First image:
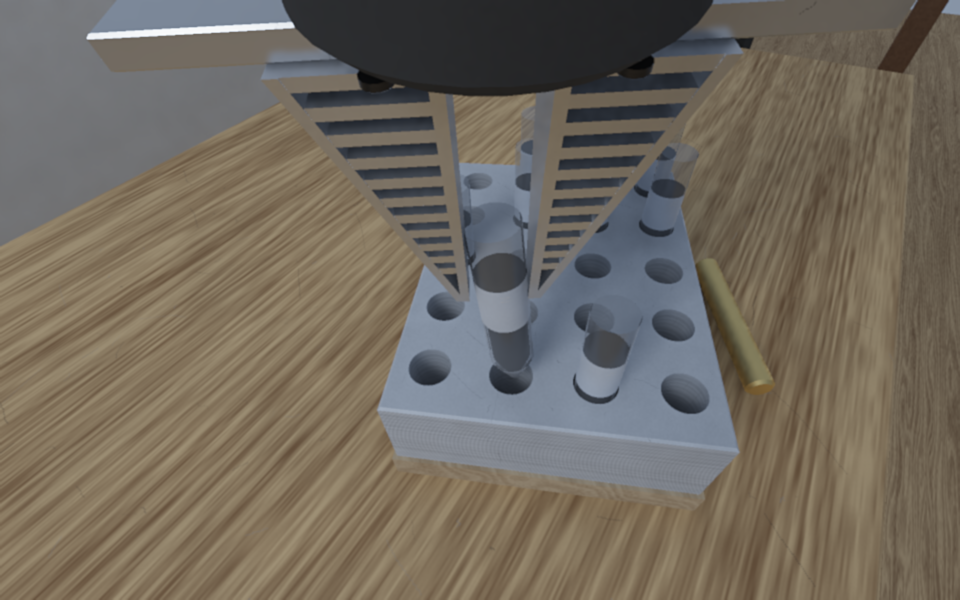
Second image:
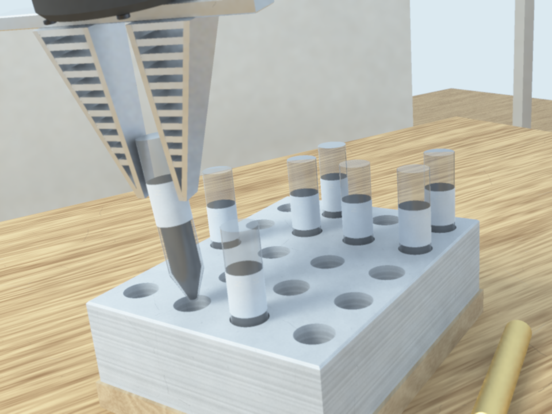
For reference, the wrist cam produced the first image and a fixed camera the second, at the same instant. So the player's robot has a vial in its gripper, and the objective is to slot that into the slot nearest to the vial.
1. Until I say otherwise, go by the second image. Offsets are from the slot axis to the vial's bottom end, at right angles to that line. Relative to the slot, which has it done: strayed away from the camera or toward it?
toward
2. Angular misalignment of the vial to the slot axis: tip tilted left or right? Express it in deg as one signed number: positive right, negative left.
+5
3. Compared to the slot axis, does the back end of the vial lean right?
no
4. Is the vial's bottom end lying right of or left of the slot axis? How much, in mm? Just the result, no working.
right, 0.9 mm
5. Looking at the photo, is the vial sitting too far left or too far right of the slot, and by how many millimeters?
Too far right, 0.9 mm
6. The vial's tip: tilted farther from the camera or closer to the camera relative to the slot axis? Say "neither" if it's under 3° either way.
neither
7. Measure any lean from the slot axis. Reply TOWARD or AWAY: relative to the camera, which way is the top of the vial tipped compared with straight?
AWAY
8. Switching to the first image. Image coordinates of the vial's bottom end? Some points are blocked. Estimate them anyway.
(514, 373)
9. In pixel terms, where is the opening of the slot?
(511, 375)
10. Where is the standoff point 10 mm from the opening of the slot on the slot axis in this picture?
(511, 361)
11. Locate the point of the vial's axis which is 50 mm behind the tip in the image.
(502, 291)
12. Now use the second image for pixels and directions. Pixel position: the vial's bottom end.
(193, 299)
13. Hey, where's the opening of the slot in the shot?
(192, 303)
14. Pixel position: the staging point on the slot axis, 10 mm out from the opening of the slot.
(189, 283)
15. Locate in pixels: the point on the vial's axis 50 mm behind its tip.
(169, 197)
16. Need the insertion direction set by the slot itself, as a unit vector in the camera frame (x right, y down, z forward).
[0.09, 0.95, 0.31]
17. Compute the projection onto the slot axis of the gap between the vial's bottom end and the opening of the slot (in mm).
2.1 mm
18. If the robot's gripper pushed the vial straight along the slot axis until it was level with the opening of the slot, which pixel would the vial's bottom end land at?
(194, 303)
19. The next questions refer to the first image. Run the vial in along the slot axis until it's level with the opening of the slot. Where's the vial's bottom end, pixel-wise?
(514, 376)
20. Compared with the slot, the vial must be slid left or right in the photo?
Left
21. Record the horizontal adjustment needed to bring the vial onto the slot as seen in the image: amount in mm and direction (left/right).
1.5 mm left
